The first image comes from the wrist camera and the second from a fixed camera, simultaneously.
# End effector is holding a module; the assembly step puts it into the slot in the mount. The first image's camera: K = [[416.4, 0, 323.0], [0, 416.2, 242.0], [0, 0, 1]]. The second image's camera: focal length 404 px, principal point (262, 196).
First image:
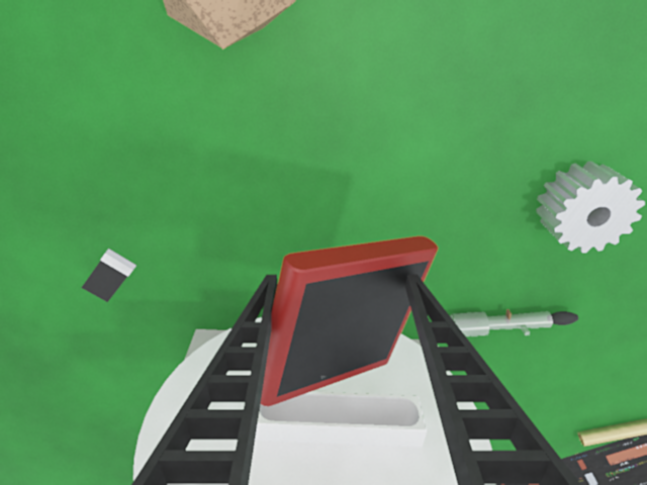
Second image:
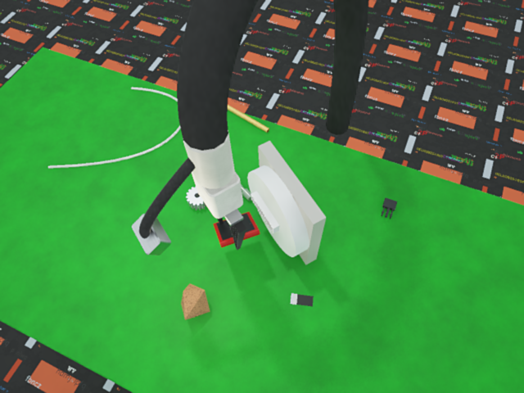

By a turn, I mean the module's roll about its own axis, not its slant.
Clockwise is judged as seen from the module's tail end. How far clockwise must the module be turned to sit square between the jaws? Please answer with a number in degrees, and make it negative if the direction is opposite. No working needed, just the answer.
32
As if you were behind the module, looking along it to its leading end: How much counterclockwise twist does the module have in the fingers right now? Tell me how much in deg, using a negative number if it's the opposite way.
32
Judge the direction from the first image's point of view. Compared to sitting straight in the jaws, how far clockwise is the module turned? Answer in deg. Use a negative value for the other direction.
-32
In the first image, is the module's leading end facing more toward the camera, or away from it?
Away
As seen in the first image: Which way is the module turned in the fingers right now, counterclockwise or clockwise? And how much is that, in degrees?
32° counterclockwise
